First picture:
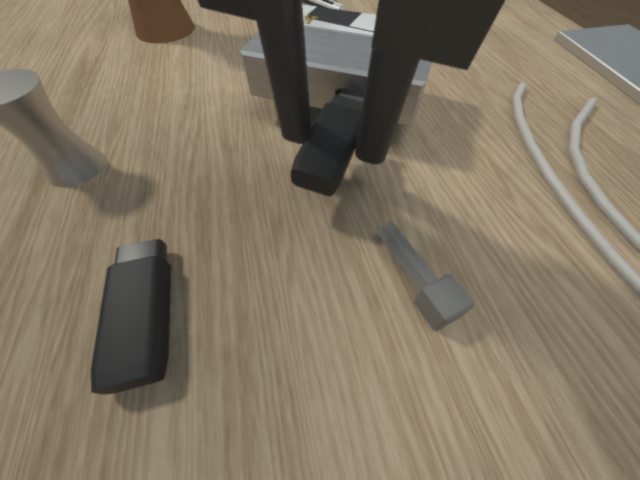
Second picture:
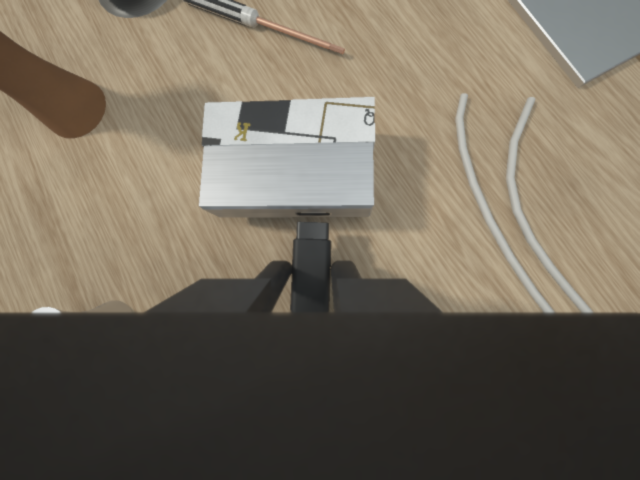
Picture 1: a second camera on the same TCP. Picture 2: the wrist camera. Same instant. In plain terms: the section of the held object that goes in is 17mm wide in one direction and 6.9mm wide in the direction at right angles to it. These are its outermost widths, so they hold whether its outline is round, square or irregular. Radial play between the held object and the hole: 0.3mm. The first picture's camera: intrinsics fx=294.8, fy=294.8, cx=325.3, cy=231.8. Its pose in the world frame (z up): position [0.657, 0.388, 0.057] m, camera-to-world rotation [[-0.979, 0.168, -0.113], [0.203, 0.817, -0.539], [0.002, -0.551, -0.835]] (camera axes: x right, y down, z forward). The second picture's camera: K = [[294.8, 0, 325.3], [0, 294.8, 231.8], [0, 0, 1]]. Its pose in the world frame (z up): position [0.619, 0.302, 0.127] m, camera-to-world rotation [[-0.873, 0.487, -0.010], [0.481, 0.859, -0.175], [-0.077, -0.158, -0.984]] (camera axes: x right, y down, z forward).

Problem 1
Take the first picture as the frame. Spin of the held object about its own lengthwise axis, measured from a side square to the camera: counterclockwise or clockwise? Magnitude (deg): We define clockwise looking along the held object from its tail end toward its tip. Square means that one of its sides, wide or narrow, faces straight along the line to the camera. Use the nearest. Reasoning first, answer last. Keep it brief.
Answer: Across its tip, its midline runs from [332, 100] to [367, 109]
Square to the camera, that would run from [333, 96] to [365, 113]
So it's rolled about 15° counterclockwise
Answer: counterclockwise, 15 degrees

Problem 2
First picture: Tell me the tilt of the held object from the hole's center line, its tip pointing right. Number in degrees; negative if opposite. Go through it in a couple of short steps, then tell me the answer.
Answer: Tip at [349, 104]
50 mm back along its center line: [312, 182]
If it were straight, that would be at [315, 179]
The difference has a component of 1.1 px left
At about 2.64 px/mm, that's 1.1 / 2.64 = 0.4 mm
Its tail end leans asin(0.4 / 50) = 0° that way
Answer: 0

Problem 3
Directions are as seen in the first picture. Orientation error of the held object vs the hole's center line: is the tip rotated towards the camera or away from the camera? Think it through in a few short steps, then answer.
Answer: Tip at [349, 104]
50 mm back along its center line: [312, 182]
If it were straight, that would be at [315, 179]
The difference has a component of 3.6 px away from the camera
At about 1.69 px/mm, that's 3.6 / 1.69 = 2.1 mm
Its tail end leans asin(2.1 / 50) = 2° that way, so its tip points towards the camera
Answer: towards

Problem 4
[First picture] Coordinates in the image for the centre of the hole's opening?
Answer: [352, 98]

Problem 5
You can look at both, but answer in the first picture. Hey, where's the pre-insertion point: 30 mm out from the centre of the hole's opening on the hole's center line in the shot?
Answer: [334, 138]

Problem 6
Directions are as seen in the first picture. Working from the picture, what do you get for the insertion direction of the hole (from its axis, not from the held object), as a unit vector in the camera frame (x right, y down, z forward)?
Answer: [0.31, -0.79, 0.52]

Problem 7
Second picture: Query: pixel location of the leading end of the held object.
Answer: [313, 223]

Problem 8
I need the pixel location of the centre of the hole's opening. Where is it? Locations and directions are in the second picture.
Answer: [313, 213]

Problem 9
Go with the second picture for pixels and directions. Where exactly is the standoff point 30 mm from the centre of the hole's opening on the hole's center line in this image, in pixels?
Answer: [312, 270]

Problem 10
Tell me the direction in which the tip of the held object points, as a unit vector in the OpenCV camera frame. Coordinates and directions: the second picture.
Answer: [0.03, -0.99, 0.12]

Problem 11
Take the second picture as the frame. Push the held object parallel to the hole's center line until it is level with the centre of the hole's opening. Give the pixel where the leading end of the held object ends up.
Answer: [313, 213]

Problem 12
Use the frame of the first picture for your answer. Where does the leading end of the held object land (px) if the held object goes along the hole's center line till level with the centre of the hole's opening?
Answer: [352, 99]
